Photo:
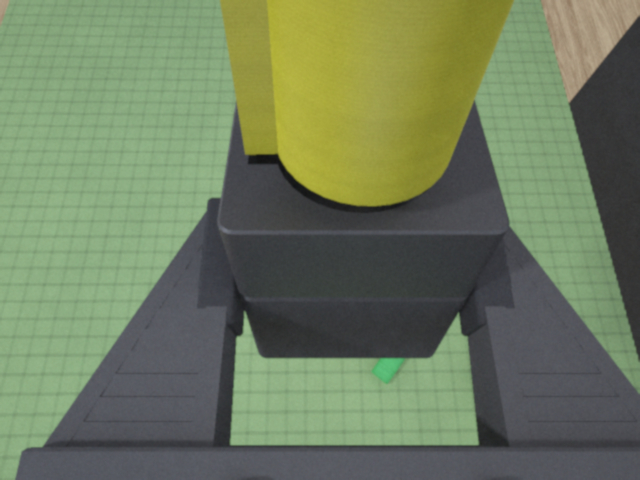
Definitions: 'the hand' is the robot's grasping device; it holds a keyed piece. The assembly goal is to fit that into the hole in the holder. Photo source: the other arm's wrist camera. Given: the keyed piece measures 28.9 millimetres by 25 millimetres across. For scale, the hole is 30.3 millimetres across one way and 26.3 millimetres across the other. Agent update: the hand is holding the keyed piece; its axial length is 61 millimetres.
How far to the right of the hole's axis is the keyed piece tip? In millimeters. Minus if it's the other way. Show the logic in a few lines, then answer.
Tip at [362, 140], hole at [358, 146]
Gap along the axis ≈ 4.9 mm
Pushed straight in, it lands at [359, 164]
Its miss has a component of 2.9 px to the right
Scale that way ≈ 6.48 px/mm
Offset = 2.9 / 6.48 = 0.4 mm
Final answer: 0.4
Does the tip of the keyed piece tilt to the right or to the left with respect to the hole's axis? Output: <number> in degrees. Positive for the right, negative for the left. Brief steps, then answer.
Tip at [362, 140]
20 mm back along its center line: [382, 6]
If it were straight, that would be at [376, 1]
The difference has a component of 6.1 px to the right
At about 9.43 px/mm, that's 6.1 / 9.43 = 0.6 mm
Its rear end leans asin(0.6 / 20) = 2° that way, so its tip points to the left
Final answer: -2
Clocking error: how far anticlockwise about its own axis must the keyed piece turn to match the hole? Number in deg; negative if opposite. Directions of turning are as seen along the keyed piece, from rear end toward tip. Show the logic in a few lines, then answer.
Across its tip, its midline runs from [269, 142] to [453, 137]
Matched to the hole, that would run from [269, 138] to [454, 141]
So it's rolled about 3° anticlockwise
Final answer: -3
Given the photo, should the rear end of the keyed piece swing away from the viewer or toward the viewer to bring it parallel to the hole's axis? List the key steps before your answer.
If it were straight, the keyed piece would be seen about 47° from end-on
It's seen about 44° from end-on
Its rear end leans 47 - 44 = 3° toward the viewer, so its tip points away from the viewer
Final answer: Away
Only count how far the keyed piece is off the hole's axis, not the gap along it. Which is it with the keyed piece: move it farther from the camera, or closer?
Move it farther from the camera, 3.7 mm.
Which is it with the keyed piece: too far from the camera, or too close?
Too close to the camera, 3.7 mm.
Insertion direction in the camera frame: [0.00, 0.56, 0.83]
